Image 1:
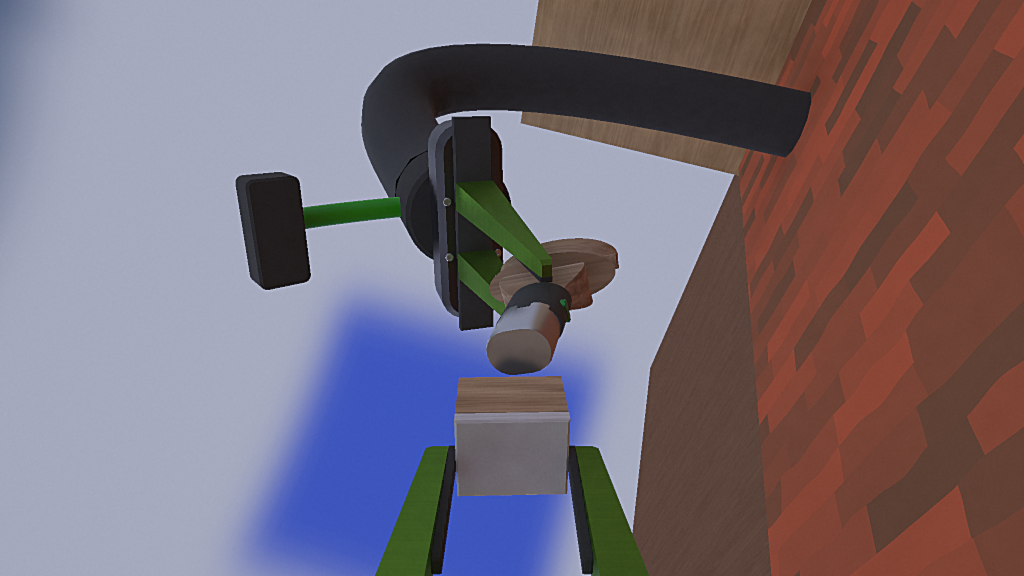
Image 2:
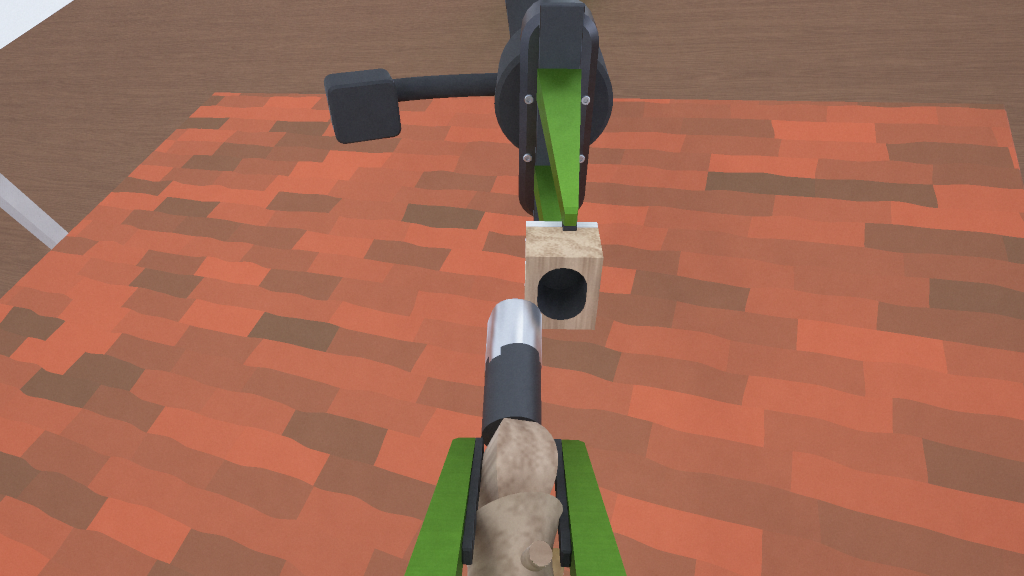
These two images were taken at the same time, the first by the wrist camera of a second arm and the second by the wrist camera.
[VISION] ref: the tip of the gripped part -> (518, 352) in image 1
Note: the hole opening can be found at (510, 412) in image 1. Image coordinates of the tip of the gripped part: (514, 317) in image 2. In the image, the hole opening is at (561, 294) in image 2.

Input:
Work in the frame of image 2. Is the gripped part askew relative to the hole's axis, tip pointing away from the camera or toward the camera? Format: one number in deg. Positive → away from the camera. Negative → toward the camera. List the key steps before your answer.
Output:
If it were straight, the gripped part would be seen about 40° from end-on
It's seen about 54° from end-on
Its tail end leans 54 - 40 = 14° away from the camera, so its tip points toward the camera
So: -14
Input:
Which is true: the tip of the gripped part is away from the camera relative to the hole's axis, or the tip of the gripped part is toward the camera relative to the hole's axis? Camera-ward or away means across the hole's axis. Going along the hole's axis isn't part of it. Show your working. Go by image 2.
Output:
Image 2: tip at (514, 317), hole at (561, 294)
Image 1: tip at (518, 352), hole at (510, 412)
Let g be the gap along the axis, d the offset away from image 2's camera, and s the offset to the right in image 2
s ≈ -17.0 mm
In image 2 it looks 6.8 mm out along the axis: 0.62 g + 0.78 d + 0.05 s = 6.8
In image 1 it looks 3.6 mm across the axis (right is positive): 1.0 d - 0.08 s = 3.6
Solving: g = 9.5 mm, d = 2.2 mm
So: Away
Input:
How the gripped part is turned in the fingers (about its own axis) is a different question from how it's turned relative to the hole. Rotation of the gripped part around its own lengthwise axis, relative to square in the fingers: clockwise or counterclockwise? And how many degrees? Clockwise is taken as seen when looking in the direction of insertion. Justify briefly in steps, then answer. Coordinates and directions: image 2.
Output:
Across its tip, its midline runs from (491, 313) to (536, 321)
Square in the fingers, that would run from (490, 317) to (537, 318)
So it's rolled about 15° clockwise
So: 15 degrees clockwise
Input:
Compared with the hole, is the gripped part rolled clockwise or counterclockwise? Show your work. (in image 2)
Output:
Across its tip, its midline runs from (491, 313) to (536, 321)
Matched to the hole, that would run from (490, 317) to (537, 318)
So it's rolled about 15° clockwise
So: Clockwise
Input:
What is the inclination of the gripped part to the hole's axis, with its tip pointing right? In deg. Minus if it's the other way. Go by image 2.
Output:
+1
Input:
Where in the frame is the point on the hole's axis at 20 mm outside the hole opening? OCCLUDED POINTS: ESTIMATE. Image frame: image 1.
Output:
(508, 380)
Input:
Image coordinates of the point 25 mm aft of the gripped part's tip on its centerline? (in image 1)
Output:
(532, 321)
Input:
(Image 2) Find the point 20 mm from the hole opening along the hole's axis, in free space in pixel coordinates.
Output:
(564, 332)
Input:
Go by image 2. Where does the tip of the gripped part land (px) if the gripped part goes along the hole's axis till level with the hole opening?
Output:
(514, 300)
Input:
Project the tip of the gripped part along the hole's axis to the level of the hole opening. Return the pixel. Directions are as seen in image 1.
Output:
(519, 366)
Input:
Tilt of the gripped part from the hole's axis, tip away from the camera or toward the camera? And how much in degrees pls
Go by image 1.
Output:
1 degree toward
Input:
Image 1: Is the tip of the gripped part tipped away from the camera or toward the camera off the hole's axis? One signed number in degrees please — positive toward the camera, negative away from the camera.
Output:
+1
